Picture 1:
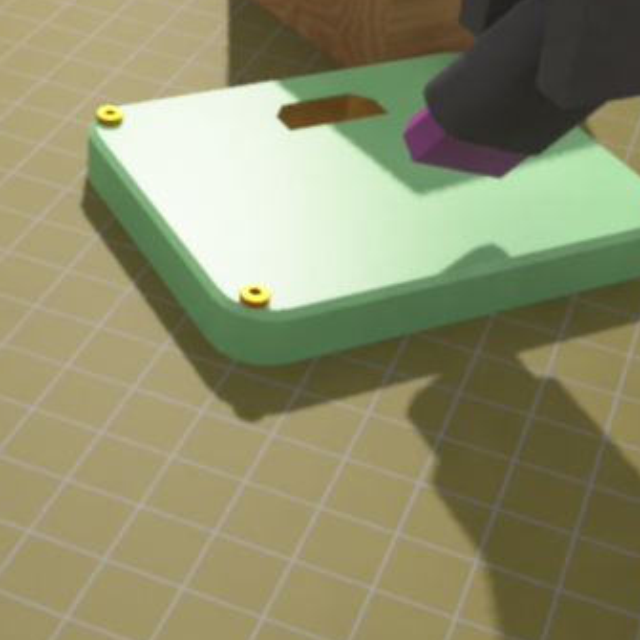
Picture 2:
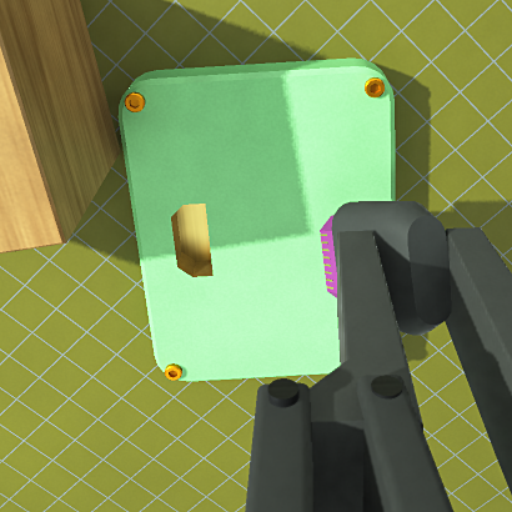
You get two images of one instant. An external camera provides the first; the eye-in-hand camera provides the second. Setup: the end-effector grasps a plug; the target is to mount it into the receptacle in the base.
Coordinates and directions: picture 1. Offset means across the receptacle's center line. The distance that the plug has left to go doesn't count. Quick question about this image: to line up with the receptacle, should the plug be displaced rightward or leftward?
It should be displaced leftward.
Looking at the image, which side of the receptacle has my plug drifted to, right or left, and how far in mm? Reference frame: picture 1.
Right, 23.5 mm
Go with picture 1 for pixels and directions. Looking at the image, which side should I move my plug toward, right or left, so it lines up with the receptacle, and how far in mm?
Left, 23.5 mm
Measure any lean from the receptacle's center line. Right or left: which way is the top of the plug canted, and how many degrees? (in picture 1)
Right, 33 degrees
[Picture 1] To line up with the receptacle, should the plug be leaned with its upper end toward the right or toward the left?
Its upper end should be leaned toward the left.
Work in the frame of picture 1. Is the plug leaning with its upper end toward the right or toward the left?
Its upper end is leaning toward the right.
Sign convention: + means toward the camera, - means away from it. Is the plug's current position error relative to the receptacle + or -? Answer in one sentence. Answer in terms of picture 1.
The error is +.
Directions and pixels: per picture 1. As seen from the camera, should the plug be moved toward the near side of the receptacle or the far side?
far
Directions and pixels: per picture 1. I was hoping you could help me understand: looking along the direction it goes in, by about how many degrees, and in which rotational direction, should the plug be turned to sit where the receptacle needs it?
2° counterclockwise
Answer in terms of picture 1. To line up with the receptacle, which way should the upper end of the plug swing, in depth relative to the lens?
Away from the lens
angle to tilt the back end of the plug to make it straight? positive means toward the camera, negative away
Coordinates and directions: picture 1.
-11°
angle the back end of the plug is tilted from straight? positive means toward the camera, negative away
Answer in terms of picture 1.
+11°
